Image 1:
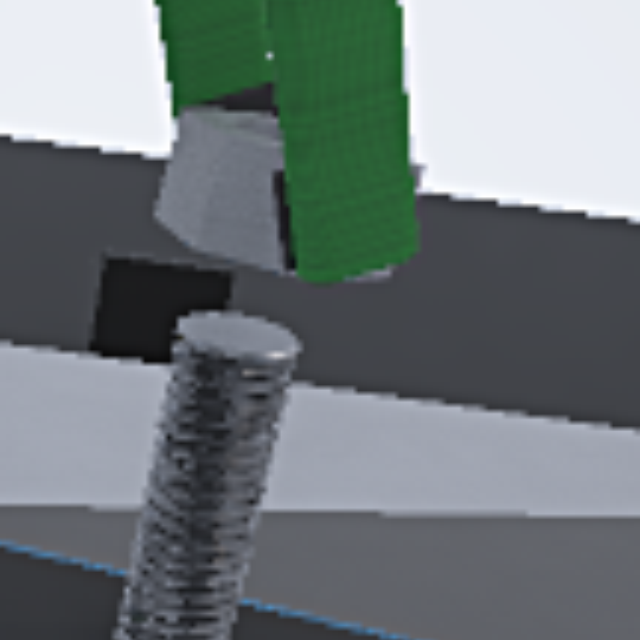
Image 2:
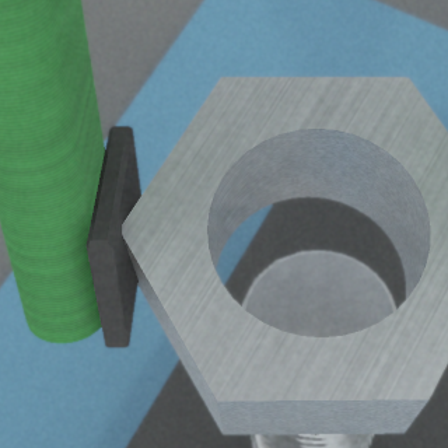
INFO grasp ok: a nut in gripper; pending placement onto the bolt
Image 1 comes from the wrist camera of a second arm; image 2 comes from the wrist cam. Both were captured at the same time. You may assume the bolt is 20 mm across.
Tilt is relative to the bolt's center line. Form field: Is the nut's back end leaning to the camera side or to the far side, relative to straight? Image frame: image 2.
The back end leans 5° to the camera side.
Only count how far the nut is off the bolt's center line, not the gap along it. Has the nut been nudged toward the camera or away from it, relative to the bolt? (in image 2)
Toward it
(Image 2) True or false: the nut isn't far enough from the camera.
True
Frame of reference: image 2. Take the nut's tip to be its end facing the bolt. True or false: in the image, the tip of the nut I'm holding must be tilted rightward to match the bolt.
True
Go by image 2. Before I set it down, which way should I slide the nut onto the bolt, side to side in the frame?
Right
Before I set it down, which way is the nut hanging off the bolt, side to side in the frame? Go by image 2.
Left
